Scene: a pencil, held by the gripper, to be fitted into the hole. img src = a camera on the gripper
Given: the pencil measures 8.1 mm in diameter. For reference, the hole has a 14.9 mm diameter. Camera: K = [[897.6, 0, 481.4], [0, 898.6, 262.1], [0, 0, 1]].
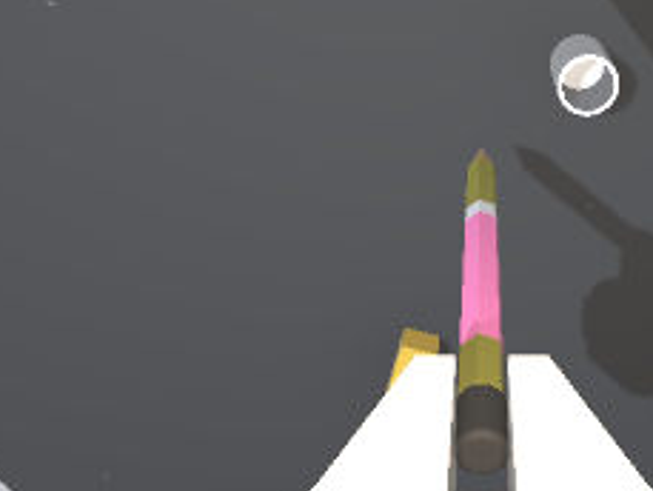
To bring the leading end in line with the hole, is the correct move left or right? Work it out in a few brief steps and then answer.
Leading end at (481, 150), hole at (588, 85)
Gap along the axis ≈ 4.4 mm
Pushed straight in, it lands at (481, 145)
Its miss has a component of 115.5 px left
Scale that way ≈ 3.49 px/mm
Offset = 115.5 / 3.49 = 33.1 mm
=> Right

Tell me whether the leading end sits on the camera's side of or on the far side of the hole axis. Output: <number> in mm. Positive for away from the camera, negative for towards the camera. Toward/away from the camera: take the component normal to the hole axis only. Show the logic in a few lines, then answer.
Leading end at (481, 150), hole at (588, 85)
Gap along the axis ≈ 4.4 mm
Pushed straight in, it lands at (481, 145)
Its miss has a component of 37.8 px away from the camera
Scale that way ≈ 3.37 px/mm
Offset = 37.8 / 3.37 = 11.2 mm
=> +11.2

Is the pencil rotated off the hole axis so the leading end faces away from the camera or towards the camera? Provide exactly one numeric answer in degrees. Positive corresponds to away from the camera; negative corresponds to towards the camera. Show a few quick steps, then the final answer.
If it were straight, the pencil would be seen about 18° from end-on
It's seen about 18° from end-on
Its rear end leans 18 - 18 = 0°
=> 0

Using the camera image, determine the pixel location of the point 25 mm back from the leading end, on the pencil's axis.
(481, 180)

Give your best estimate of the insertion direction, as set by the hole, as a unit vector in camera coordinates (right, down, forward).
[0.00, -0.43, 0.90]

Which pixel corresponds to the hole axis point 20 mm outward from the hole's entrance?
(596, 105)

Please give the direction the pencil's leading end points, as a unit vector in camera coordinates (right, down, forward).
[0.00, -0.43, 0.90]

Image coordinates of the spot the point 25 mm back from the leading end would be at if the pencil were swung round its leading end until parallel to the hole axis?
(481, 180)
